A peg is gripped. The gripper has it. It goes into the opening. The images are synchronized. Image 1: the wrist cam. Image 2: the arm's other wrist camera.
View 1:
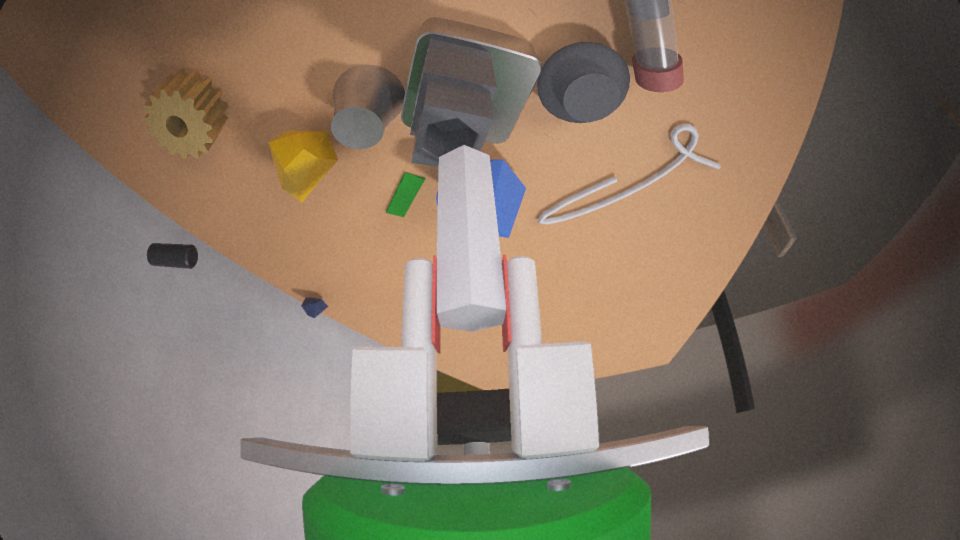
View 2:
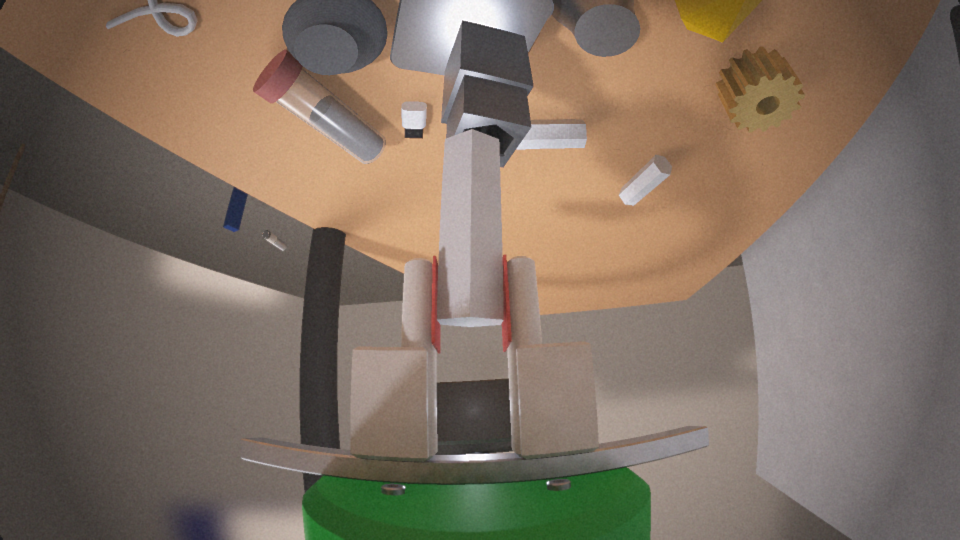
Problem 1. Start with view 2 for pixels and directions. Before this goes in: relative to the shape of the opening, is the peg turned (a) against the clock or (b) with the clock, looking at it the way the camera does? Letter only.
a
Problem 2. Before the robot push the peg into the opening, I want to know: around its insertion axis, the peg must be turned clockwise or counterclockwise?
Clockwise
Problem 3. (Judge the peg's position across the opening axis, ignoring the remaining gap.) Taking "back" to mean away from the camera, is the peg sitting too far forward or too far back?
too far forward
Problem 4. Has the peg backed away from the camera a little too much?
No
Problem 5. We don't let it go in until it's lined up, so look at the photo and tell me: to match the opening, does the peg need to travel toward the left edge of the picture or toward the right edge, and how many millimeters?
Toward the right edge, 4.6 mm
